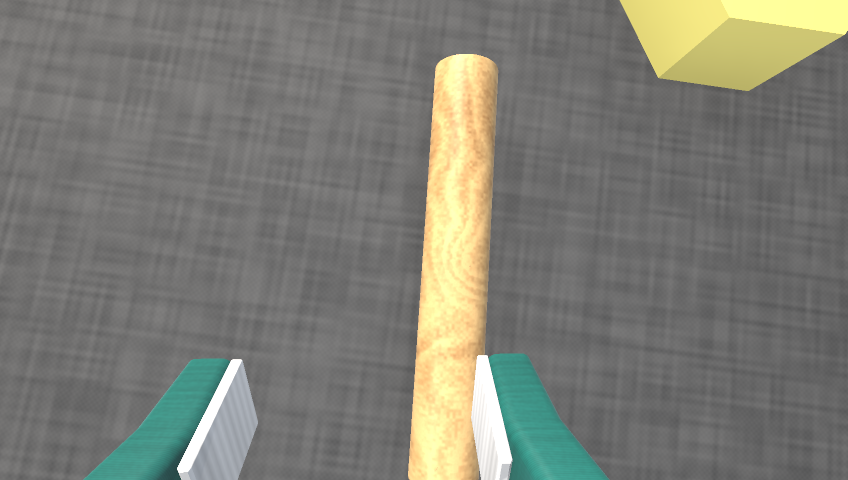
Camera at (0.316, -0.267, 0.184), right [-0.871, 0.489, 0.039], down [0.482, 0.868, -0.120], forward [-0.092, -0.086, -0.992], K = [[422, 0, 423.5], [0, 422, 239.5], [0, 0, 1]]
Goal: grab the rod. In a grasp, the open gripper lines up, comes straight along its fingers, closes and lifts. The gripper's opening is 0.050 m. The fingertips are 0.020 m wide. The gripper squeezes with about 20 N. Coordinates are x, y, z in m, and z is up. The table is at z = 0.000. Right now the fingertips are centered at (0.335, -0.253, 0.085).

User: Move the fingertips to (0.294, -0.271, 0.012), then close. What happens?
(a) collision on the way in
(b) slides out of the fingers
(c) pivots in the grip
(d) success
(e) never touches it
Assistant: d

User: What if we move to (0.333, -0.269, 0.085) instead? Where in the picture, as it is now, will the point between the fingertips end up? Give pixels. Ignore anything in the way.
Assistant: (340, 321)

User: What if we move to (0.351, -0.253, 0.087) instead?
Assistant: (299, 427)

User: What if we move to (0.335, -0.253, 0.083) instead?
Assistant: (364, 386)

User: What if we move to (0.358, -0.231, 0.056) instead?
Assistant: (340, 476)

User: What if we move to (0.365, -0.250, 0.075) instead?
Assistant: (264, 453)

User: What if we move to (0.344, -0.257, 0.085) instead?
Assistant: (320, 389)

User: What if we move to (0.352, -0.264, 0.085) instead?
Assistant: (276, 383)
